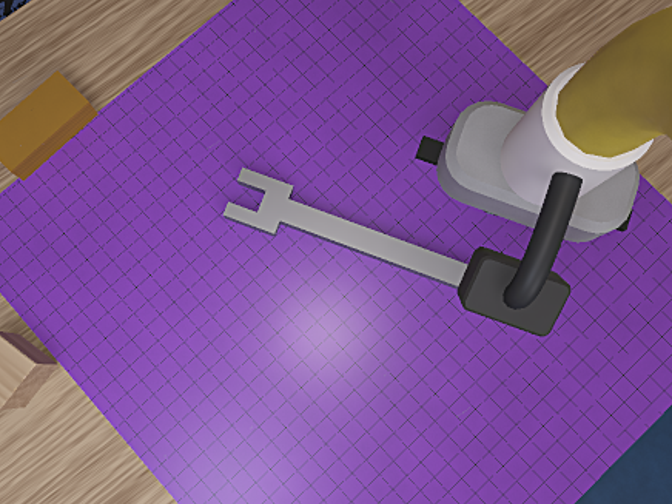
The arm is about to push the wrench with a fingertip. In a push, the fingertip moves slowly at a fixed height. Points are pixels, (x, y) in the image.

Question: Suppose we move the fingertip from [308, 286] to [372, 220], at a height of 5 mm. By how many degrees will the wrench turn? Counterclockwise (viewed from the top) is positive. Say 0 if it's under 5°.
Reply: 0
